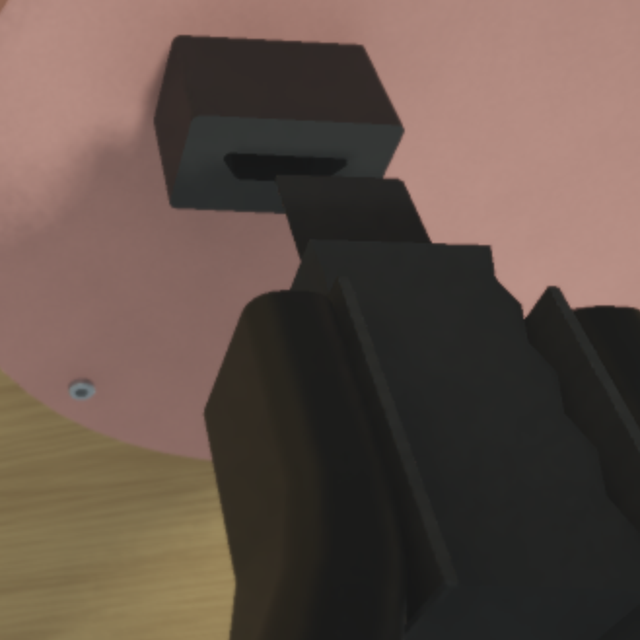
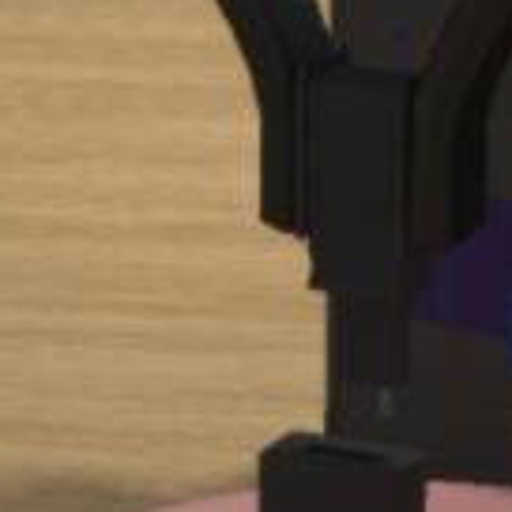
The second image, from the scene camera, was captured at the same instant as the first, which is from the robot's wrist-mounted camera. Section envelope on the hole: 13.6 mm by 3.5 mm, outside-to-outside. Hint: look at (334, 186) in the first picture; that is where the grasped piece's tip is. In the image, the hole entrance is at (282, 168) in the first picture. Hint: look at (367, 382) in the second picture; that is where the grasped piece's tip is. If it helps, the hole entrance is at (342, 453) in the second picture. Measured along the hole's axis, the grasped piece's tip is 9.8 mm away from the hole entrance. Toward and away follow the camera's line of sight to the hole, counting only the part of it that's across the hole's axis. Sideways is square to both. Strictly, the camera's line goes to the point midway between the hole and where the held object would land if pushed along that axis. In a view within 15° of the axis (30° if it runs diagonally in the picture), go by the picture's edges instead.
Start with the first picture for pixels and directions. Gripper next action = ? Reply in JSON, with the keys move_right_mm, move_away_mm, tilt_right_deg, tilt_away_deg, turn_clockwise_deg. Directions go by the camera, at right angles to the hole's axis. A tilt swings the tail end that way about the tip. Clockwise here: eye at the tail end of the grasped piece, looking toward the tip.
{"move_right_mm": -4.1, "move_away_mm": 3.8, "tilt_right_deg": 0, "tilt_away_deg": 0, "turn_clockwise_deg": 1}
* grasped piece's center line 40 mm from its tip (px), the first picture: (469, 540)
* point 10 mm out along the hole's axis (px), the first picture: (302, 228)
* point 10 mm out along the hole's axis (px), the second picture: (343, 390)
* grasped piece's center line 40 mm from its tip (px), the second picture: (371, 122)
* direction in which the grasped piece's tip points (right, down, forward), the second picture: [-0.02, 0.94, 0.34]
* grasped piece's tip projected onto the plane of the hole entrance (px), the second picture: (367, 444)
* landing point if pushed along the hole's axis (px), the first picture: (312, 127)
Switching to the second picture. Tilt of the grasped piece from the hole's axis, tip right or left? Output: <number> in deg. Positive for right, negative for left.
0
